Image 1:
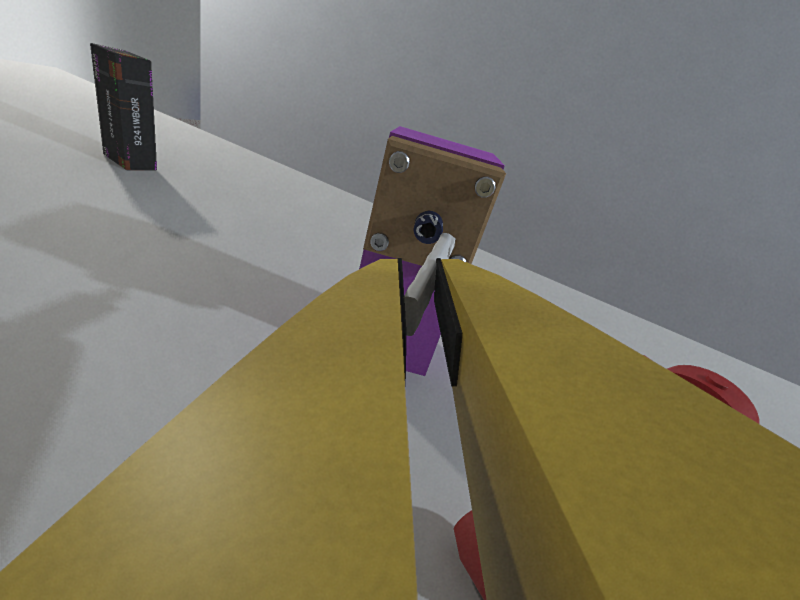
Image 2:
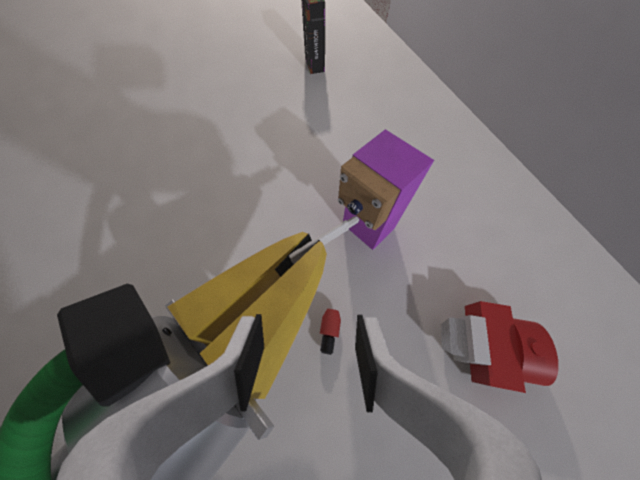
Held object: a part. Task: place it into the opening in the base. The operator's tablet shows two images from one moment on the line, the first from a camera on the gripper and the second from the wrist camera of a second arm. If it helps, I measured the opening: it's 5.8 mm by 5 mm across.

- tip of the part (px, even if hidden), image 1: (448, 240)
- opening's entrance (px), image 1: (428, 230)
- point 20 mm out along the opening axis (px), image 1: (425, 251)
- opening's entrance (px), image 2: (351, 210)
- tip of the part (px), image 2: (357, 218)
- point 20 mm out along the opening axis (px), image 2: (332, 227)
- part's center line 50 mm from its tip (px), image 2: (297, 256)
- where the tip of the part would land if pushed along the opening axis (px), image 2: (359, 216)
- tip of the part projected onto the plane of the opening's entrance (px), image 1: (448, 238)

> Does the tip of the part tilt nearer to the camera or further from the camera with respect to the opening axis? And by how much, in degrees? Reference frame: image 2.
nearer, 4°

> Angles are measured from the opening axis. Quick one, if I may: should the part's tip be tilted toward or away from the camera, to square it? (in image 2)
Away

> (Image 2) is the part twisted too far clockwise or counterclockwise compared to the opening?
counterclockwise

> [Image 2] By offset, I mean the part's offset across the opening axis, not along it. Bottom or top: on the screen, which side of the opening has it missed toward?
bottom

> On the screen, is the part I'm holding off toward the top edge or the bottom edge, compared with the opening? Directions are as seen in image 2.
bottom

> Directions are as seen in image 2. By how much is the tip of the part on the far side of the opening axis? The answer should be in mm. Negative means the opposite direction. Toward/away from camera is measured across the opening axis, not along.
-2

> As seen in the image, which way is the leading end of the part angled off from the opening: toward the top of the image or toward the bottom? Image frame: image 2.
bottom

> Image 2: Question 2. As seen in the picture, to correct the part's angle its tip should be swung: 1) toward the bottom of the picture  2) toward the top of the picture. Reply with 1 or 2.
2

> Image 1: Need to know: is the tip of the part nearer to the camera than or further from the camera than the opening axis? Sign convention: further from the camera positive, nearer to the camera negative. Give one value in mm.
3
